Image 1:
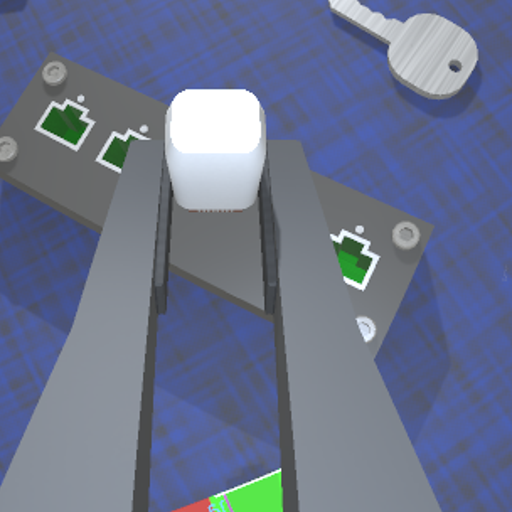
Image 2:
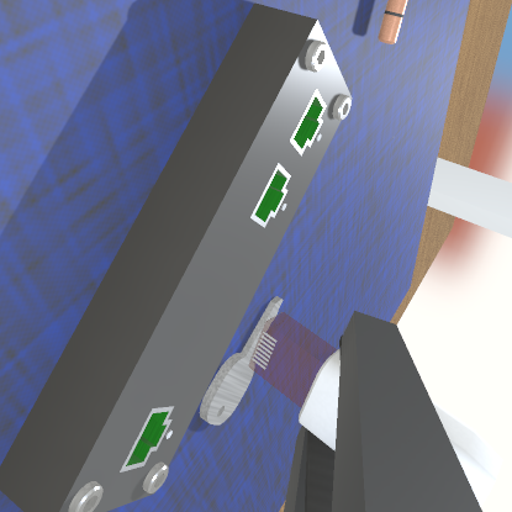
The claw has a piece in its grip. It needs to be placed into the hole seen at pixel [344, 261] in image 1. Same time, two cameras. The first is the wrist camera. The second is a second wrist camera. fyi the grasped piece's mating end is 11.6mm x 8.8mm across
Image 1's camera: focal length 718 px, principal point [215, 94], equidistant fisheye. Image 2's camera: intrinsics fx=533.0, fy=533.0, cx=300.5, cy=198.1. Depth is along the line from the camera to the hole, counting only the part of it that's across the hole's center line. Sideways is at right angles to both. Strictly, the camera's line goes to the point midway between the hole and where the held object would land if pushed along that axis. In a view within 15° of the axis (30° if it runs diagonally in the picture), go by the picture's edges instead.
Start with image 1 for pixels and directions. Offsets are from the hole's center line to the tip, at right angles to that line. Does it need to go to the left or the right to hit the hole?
right

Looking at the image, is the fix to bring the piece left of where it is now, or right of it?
The fix is to bring it right.

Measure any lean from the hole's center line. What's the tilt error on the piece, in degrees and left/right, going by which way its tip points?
6° left

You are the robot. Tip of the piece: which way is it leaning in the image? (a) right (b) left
b

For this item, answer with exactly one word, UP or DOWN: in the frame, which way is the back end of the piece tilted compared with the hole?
DOWN

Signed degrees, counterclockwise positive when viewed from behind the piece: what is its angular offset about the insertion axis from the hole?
+28

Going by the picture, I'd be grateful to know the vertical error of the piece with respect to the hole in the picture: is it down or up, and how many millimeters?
Up, 11.9 mm

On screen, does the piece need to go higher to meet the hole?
No
